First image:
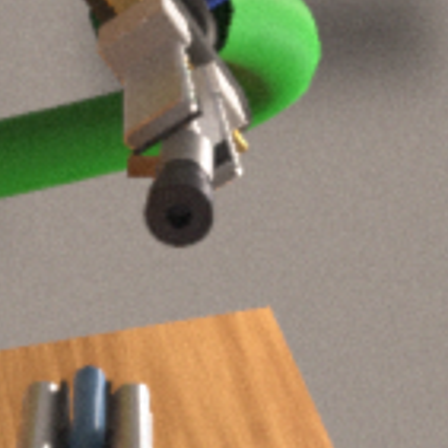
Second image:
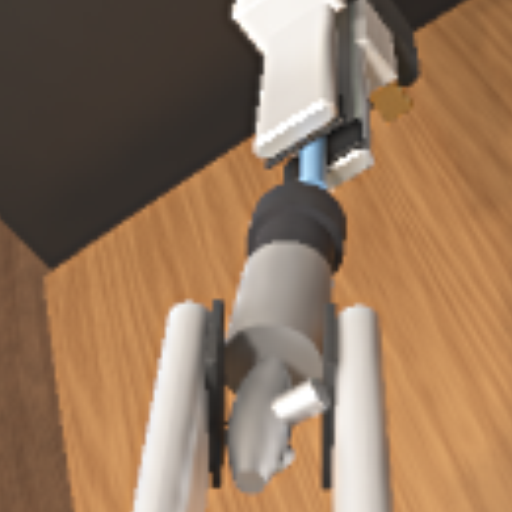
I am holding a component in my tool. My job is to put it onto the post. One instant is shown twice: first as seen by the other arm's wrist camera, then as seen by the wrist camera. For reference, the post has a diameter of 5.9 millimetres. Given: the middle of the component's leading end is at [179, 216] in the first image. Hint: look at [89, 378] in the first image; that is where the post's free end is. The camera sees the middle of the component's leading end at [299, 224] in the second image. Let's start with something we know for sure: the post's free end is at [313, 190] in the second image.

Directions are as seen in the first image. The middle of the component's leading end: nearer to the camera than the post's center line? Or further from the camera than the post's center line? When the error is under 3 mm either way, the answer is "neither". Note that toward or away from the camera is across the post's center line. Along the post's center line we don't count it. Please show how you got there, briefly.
The first image: leading end at [179, 216], post at [89, 378]
The second image: leading end at [299, 224], post at [313, 190]
Let g be the gap along the axis, d the offset away from the first image's camera, and s the offset to the right in the first image
s ≈ 20.0 mm
In the first image it looks 39.0 mm out along the axis: 0.56 g - 0.82 d + 0.08 s = 39.0
In the second image it looks 5.9 mm out along the axis: 0.49 g + 0.47 d - 0.73 s = 5.9
Solving: g = 51.7 mm, d = -10.3 mm
Answer: nearer

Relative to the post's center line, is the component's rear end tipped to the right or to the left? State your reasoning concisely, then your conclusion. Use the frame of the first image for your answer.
Leading end at [179, 216]
50 mm back along its center line: [186, 147]
If it were straight, that would be at [168, 145]
The difference has a component of 17.3 px to the right
At about 3.54 px/mm, that's 17.3 / 3.54 = 4.9 mm
Its rear end leans asin(4.9 / 50) = 6° that way, so its leading end points to the left
Answer: right

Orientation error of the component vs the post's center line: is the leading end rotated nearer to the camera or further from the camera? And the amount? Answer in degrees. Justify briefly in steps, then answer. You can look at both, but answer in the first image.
Leading end at [179, 216]
50 mm back along its center line: [186, 147]
If it were straight, that would be at [168, 145]
The difference has a component of 3.0 px further from the camera
At about 3.3 px/mm, that's 3.0 / 3.3 = 0.9 mm
Its rear end leans asin(0.9 / 50) = 1° that way, so its leading end points nearer to the camera
Answer: nearer, 1°

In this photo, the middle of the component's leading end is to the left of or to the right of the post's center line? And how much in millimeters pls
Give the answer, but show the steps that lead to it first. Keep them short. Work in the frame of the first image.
Leading end at [179, 216], post at [89, 378]
Gap along the axis ≈ 51.5 mm
Pushed straight on, it lands at [194, 329]
Its miss has a component of 106.8 px to the right
Scale that way ≈ 5.35 px/mm
Offset = 106.8 / 5.35 = 20.0 mm
Answer: right, 20.0 mm

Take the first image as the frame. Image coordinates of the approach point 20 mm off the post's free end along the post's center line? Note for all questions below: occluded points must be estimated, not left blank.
[92, 324]

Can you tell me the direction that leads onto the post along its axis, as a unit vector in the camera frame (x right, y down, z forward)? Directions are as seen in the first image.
[0.00, 0.58, -0.82]

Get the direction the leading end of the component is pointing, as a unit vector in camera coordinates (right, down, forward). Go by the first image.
[-0.10, 0.56, -0.82]

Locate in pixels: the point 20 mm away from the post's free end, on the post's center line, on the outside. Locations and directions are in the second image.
[312, 237]

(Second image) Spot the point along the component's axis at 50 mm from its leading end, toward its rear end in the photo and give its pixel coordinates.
[267, 390]

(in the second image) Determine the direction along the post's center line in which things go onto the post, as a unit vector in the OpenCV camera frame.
[0.01, -0.61, 0.79]

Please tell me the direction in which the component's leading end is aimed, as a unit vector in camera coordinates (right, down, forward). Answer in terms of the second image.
[0.08, -0.55, 0.83]

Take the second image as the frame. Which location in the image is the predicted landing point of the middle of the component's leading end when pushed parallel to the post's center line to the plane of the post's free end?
[304, 99]
